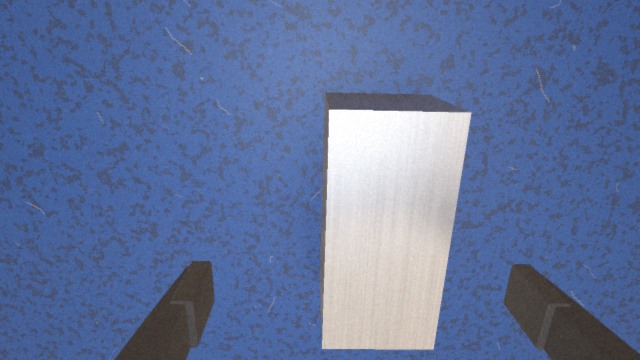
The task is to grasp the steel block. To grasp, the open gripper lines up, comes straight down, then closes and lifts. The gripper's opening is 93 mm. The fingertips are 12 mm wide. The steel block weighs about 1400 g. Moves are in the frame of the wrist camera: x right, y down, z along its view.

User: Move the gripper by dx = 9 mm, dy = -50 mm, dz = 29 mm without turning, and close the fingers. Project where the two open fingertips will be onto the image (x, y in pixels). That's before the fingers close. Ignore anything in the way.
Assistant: (258, 133) and (494, 137)

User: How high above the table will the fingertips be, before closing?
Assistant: 14 mm

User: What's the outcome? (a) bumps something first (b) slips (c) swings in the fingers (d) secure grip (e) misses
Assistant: c
